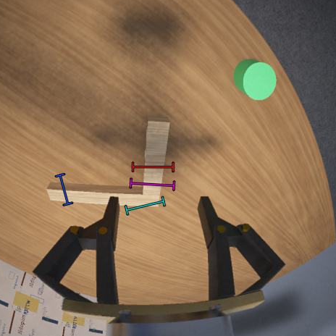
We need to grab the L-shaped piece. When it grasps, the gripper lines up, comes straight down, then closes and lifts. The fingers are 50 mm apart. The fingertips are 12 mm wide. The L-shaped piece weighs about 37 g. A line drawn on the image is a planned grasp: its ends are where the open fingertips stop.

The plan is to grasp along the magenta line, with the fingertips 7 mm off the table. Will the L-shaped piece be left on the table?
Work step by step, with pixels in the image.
Open fingertips: (130, 183) and (173, 185)
Way in: clear.
The fingers overlap it by 7 mm from their tips.
Width at the pads: 19 mm
Once gripped, the pads press on it head-on.
Weight: about 37 g
Center of mass: (120, 182), 36 mm horizontally from the middle of where it's gripped
The pads can hold that.
Answer: No
